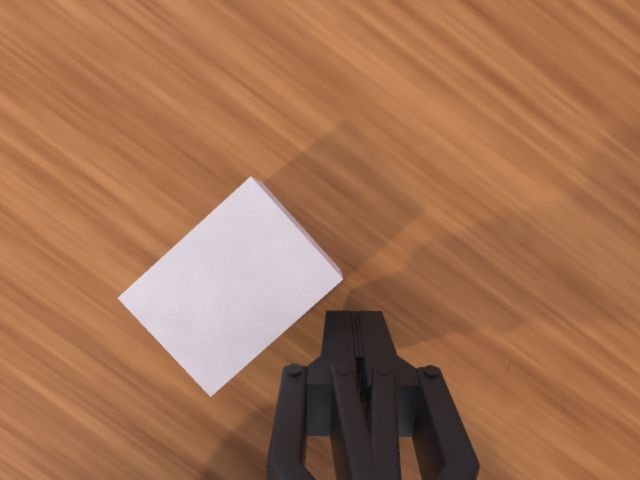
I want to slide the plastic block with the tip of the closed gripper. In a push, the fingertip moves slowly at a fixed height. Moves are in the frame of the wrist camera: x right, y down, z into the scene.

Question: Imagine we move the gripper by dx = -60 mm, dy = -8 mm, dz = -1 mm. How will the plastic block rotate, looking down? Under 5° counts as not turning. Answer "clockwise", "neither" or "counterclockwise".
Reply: clockwise
